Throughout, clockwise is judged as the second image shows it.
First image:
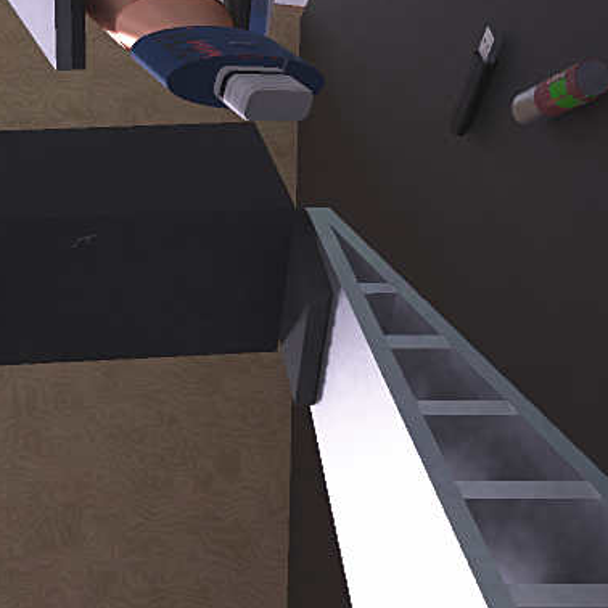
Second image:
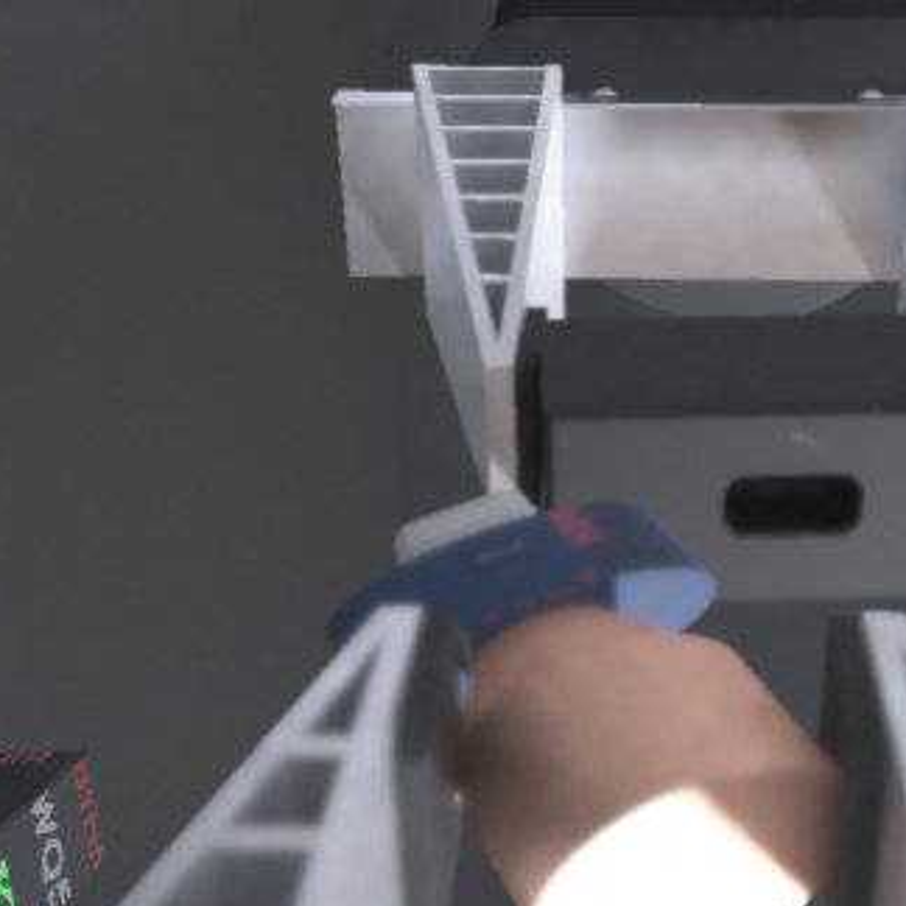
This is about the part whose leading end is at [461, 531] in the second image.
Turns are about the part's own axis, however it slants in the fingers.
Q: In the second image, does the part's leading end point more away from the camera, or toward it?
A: Away
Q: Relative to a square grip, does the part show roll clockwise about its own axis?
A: No
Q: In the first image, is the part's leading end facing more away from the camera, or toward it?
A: Toward
